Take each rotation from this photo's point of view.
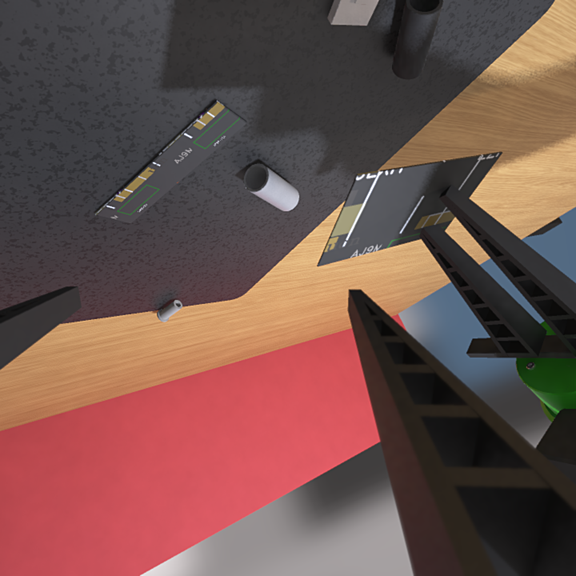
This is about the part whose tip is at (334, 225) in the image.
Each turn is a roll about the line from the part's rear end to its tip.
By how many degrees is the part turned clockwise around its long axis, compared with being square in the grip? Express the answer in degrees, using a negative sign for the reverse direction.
-30

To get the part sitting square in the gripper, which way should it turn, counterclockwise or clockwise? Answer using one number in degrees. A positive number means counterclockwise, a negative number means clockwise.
-30
